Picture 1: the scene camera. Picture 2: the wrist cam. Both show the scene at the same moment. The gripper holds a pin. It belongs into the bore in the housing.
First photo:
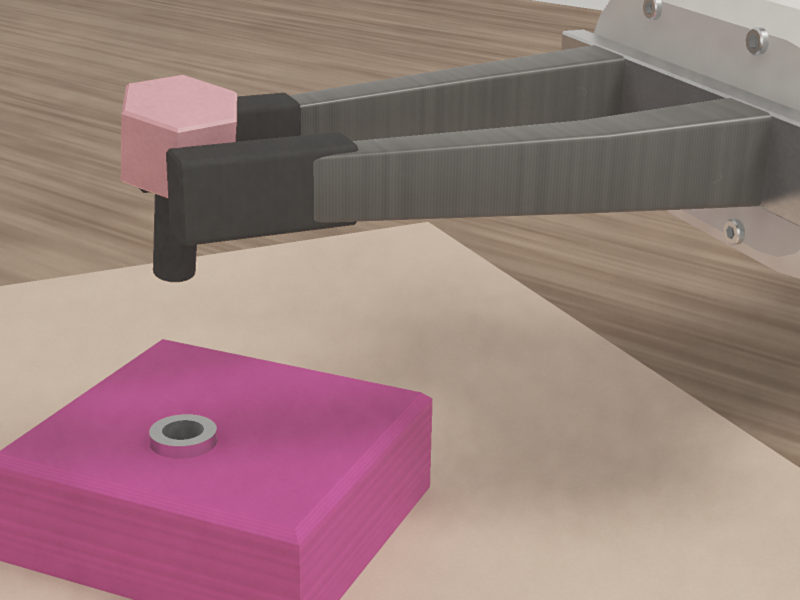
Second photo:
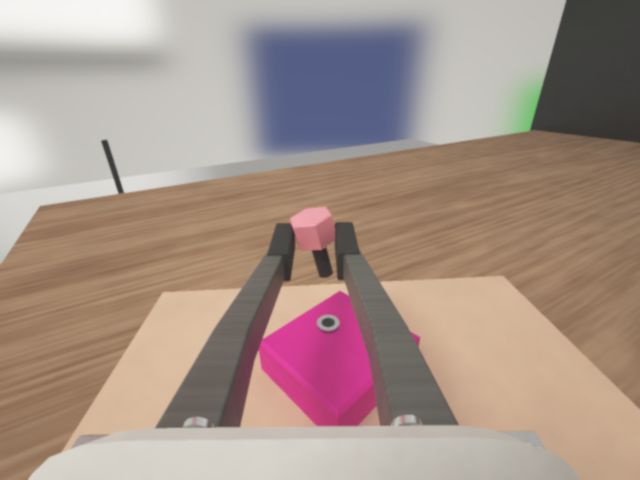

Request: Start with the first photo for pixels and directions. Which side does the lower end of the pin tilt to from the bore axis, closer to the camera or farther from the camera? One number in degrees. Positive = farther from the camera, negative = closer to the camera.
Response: +12
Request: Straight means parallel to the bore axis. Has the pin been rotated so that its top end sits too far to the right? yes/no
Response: yes
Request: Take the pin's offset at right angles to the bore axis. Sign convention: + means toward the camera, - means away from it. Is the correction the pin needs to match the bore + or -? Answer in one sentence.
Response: The correction is -.
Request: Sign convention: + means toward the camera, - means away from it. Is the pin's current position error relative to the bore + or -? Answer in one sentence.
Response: The error is +.
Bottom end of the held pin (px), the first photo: (174, 270)
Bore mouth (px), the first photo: (183, 429)
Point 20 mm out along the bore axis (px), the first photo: (177, 331)
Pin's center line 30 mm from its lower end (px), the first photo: (180, 117)
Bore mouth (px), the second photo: (328, 322)
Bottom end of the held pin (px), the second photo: (325, 273)
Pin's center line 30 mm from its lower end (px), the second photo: (311, 221)
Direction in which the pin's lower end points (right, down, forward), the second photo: [0.23, 0.85, 0.47]
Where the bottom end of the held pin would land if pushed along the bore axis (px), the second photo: (326, 322)
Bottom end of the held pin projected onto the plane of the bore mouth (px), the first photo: (182, 432)
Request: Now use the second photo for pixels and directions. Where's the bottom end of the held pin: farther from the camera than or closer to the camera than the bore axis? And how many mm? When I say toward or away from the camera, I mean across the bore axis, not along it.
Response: Farther, 0.3 mm
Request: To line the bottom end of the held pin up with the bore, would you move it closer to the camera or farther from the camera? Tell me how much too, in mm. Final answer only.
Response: Closer, 0.3 mm
